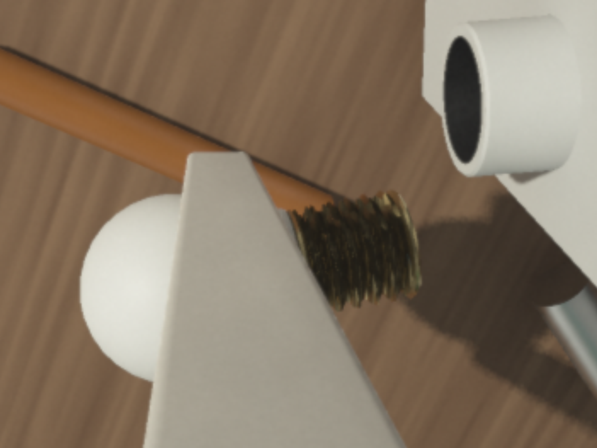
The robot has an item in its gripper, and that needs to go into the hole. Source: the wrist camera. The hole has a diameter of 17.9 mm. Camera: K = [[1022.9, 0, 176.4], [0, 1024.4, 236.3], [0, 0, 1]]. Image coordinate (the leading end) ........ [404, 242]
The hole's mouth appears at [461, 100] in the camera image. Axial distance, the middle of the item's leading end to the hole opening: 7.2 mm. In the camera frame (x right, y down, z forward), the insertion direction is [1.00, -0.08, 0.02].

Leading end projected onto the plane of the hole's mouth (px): [452, 238]
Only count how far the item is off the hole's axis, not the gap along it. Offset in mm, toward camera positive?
-9 mm
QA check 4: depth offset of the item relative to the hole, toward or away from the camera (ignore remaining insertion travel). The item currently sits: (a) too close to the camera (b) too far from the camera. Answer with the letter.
b
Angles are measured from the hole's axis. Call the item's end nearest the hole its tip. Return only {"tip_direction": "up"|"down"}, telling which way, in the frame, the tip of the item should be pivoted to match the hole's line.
{"tip_direction": "down"}
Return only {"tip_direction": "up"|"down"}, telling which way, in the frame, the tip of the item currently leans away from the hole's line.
{"tip_direction": "up"}
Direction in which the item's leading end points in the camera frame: [0.98, -0.20, 0.02]
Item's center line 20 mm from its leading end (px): [274, 268]
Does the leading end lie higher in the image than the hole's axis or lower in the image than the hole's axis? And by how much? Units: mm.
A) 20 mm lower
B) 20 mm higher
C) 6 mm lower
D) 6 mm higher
A
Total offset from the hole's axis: 22 mm
